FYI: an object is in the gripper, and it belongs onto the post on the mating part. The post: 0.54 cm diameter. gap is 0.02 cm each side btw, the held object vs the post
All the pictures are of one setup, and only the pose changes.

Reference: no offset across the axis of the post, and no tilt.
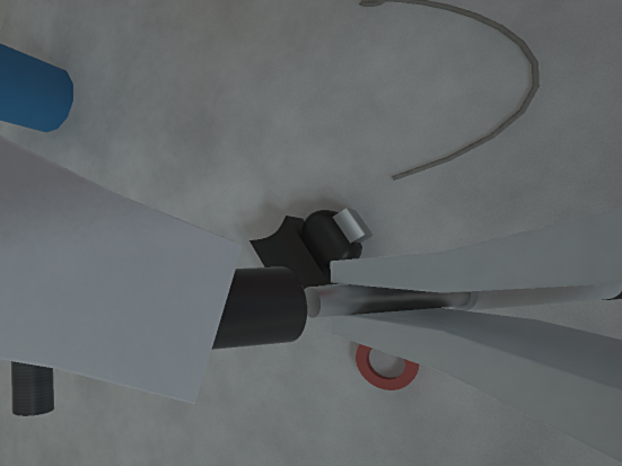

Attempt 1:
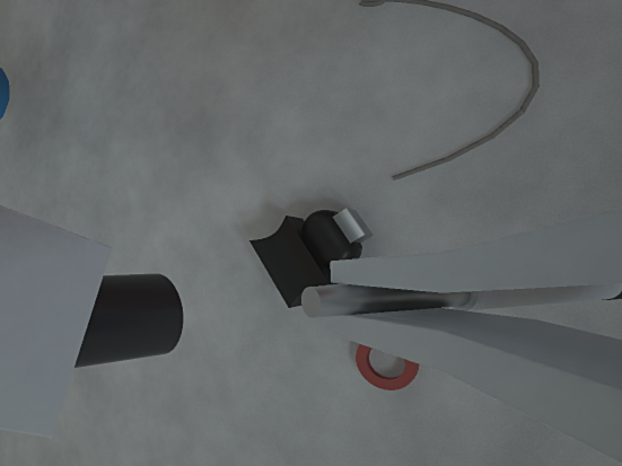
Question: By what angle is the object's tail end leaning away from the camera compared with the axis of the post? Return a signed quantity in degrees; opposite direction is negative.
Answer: -17
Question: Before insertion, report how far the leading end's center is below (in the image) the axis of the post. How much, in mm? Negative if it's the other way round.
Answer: 0.1
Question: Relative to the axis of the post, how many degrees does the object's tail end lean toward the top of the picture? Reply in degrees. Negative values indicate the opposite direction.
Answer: -1
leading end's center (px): (159, 313)

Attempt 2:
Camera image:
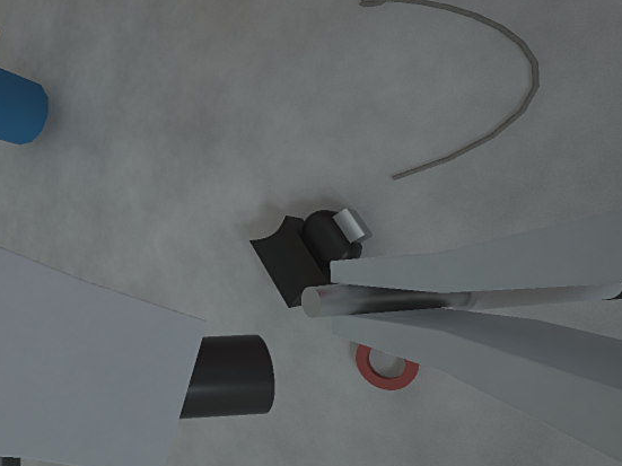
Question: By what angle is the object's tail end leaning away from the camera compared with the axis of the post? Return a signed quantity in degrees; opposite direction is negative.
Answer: 12
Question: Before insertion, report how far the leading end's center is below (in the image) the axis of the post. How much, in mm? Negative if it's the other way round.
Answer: 11.0
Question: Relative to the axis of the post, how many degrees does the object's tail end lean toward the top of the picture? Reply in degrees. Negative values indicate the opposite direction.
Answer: 2
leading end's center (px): (261, 373)

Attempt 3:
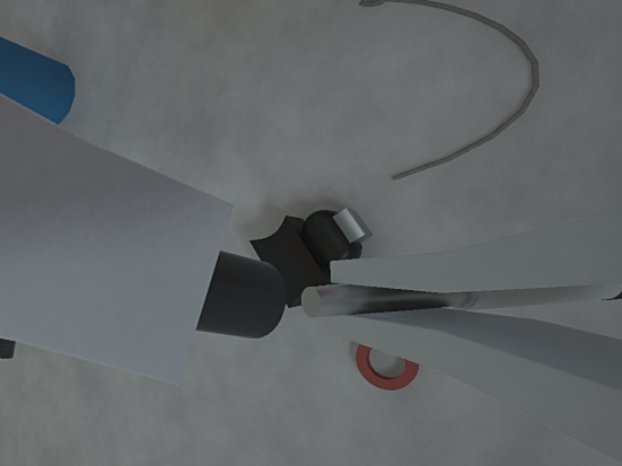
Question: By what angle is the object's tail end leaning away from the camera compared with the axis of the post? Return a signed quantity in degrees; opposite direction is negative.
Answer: -16
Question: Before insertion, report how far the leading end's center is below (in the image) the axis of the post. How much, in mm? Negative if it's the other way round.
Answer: -1.0
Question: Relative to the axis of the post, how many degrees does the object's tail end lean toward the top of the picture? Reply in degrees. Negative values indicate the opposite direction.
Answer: 11
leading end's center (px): (256, 299)

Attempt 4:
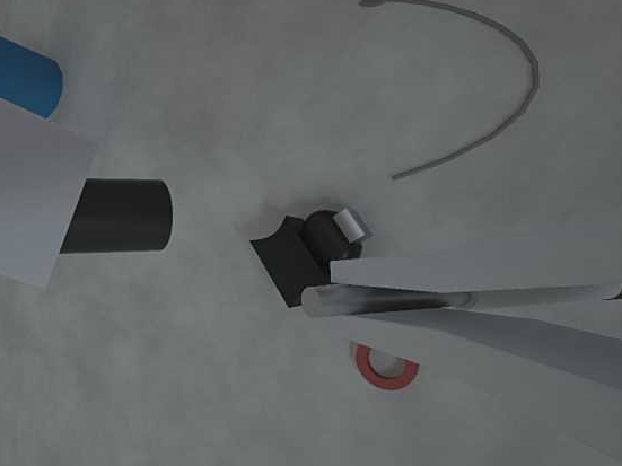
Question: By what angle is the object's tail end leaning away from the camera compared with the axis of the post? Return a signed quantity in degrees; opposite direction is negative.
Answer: 0
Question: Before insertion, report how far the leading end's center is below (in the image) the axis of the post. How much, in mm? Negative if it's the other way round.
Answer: -16.4
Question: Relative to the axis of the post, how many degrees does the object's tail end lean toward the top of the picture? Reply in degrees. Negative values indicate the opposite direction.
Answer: 0
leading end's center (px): (160, 215)

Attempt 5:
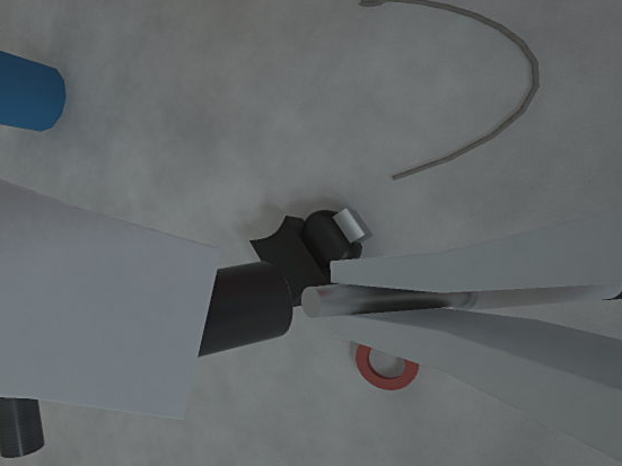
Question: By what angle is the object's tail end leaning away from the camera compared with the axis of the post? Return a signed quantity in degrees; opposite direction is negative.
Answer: -3
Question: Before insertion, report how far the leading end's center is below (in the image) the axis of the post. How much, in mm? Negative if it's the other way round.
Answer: -1.1
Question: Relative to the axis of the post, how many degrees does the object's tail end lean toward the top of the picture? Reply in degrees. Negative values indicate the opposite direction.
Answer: -7
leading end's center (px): (268, 298)

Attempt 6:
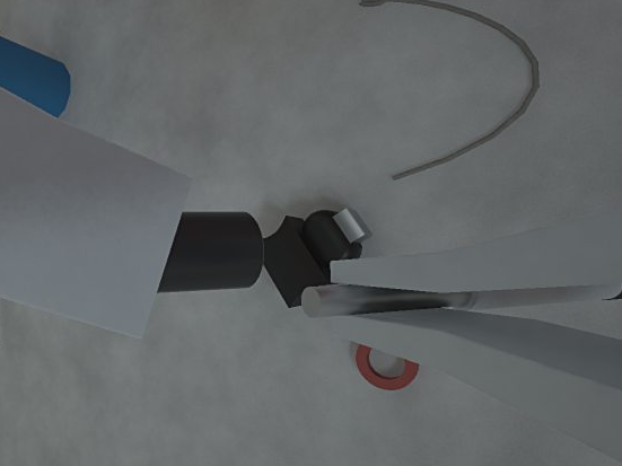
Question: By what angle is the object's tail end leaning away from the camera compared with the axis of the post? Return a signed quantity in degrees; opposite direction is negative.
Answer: 0
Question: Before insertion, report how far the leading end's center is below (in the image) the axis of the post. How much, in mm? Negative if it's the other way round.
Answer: -9.5
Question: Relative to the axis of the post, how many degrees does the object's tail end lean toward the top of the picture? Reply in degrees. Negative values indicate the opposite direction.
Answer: 0
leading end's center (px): (244, 249)

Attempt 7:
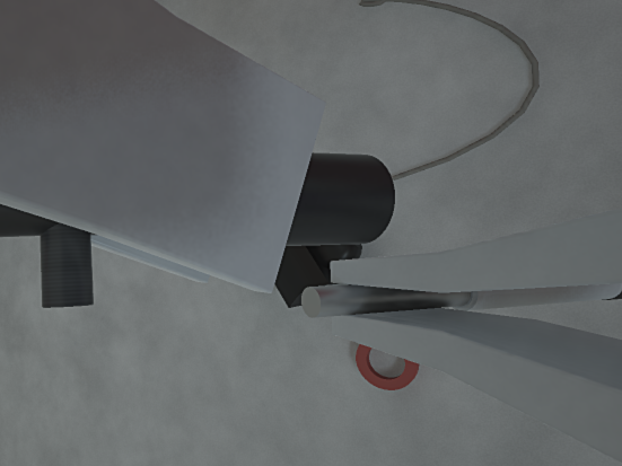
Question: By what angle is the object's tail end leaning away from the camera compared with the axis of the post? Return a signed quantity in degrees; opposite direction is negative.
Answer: 0
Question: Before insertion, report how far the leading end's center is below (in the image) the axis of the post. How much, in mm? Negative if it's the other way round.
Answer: -15.9
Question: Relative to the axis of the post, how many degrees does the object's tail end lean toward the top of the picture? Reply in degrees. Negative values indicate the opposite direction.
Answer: 0
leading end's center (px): (361, 199)
